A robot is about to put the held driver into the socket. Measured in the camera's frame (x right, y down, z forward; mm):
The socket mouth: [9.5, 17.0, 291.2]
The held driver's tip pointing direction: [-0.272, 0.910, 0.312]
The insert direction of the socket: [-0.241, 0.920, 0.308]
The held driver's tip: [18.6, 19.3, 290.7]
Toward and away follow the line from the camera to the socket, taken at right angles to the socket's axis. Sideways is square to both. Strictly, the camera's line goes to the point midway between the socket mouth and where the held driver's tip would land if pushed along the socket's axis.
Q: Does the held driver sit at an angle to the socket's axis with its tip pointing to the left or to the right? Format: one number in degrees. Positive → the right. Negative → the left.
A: -1.8

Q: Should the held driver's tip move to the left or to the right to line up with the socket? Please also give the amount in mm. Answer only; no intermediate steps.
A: Left, 9.4 mm

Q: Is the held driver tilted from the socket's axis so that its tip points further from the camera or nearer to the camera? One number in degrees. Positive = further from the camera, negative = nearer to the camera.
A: +0.1
